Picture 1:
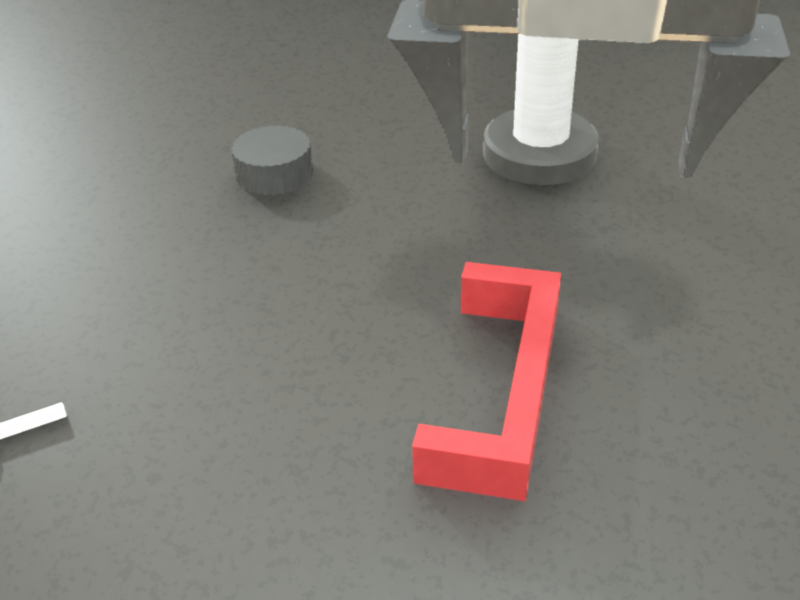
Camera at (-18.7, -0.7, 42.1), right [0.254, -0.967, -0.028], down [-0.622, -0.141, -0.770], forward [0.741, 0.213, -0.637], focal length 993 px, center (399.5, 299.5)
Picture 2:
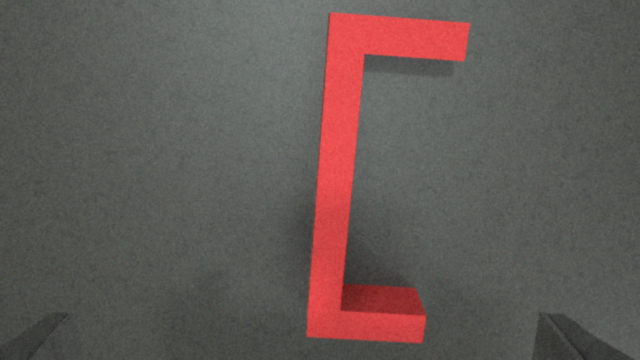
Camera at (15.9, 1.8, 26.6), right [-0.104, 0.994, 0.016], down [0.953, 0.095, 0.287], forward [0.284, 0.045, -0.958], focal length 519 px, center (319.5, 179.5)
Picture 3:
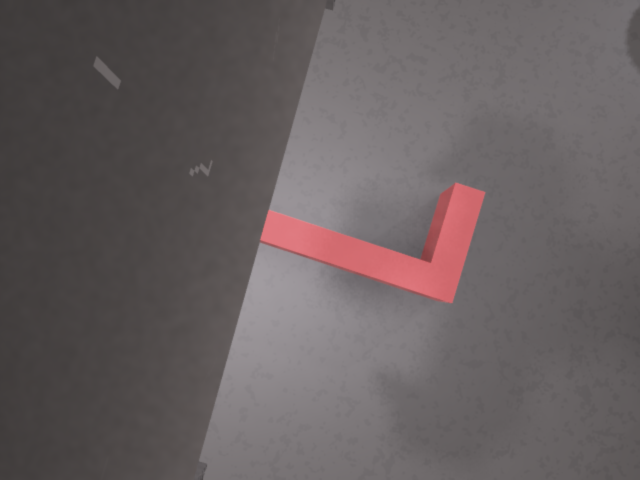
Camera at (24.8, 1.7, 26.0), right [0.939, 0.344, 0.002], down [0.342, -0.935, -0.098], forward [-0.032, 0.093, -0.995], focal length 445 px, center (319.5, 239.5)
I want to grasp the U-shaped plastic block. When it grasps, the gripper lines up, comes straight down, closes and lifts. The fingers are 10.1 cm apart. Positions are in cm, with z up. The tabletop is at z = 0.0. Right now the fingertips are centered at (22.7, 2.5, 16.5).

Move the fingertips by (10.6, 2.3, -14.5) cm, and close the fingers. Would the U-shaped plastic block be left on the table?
Yes.

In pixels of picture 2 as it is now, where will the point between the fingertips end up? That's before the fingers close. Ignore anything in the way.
(333, 356)
